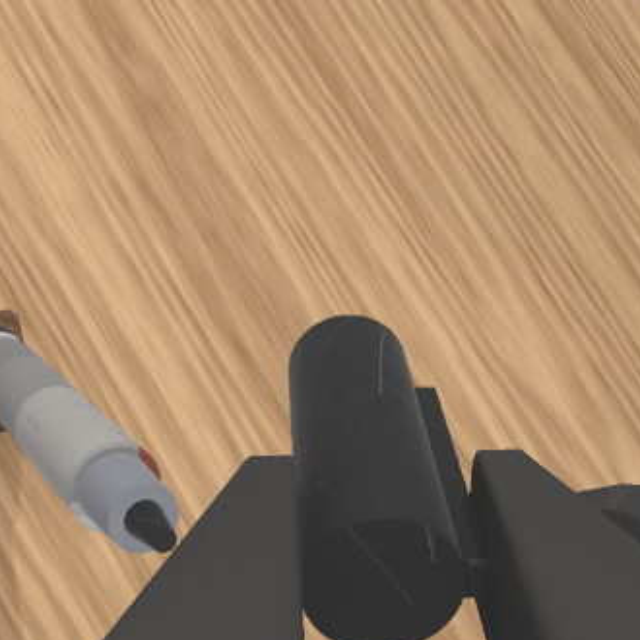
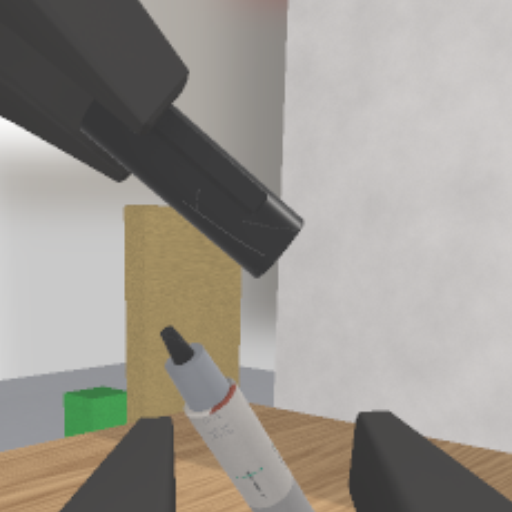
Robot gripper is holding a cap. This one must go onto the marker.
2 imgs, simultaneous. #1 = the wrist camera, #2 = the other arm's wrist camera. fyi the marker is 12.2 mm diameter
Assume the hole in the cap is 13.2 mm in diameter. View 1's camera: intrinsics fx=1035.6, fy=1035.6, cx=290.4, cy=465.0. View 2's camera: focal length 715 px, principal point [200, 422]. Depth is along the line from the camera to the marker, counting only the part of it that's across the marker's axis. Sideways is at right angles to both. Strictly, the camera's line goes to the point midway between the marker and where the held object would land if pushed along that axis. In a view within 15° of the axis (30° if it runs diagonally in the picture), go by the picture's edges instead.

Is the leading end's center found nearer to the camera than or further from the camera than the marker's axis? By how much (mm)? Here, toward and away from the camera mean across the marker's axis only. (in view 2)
Nearer, 13 mm
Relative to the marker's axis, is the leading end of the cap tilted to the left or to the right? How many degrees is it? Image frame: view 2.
Right, 20 degrees
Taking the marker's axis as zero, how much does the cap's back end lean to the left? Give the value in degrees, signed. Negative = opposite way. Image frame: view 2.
20
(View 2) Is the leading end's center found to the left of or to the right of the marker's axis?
Right
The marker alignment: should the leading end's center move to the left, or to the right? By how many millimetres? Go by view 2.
Left, 32 mm
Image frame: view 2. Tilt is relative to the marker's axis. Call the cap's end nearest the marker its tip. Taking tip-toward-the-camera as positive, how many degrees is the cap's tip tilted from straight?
19 degrees
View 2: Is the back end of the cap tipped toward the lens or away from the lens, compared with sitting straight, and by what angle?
Away from the lens, 19°
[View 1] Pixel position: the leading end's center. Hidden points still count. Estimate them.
[347, 368]
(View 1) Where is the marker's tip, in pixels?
[164, 541]
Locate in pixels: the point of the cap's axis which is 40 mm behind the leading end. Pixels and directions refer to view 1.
[374, 539]
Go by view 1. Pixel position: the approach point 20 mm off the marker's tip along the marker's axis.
[221, 600]
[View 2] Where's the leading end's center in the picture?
[280, 250]
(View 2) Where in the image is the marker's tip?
[166, 330]
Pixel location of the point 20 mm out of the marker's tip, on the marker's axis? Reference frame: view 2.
[122, 262]
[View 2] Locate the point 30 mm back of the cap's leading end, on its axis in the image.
[172, 157]
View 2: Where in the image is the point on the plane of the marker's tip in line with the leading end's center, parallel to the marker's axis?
[295, 281]
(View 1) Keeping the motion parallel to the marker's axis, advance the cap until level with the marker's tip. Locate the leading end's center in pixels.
[318, 355]
